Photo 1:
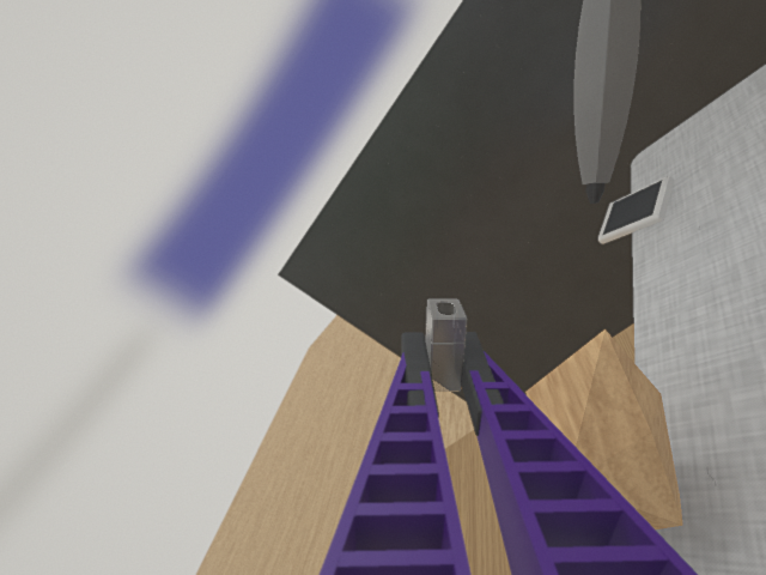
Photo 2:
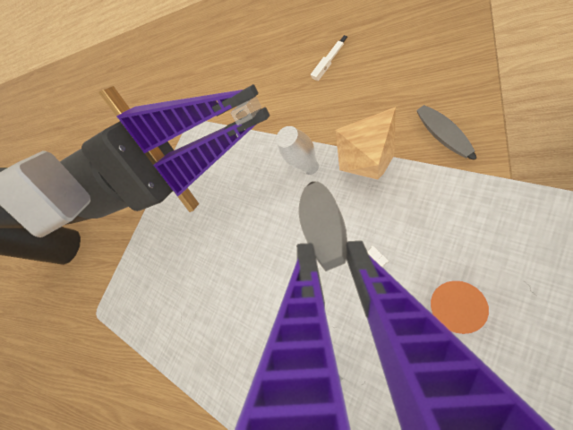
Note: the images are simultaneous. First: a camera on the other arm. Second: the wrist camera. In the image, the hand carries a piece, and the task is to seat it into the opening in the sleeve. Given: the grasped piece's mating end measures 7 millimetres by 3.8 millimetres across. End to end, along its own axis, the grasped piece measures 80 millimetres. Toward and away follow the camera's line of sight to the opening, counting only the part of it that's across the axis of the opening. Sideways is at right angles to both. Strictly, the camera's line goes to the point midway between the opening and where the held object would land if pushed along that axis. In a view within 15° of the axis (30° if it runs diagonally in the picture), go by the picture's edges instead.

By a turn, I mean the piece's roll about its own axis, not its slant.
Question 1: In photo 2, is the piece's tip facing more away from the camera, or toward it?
Away
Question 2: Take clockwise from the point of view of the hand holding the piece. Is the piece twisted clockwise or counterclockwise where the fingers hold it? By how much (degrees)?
Counterclockwise, 25 degrees
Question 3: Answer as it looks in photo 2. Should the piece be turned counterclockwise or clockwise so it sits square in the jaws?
Clockwise
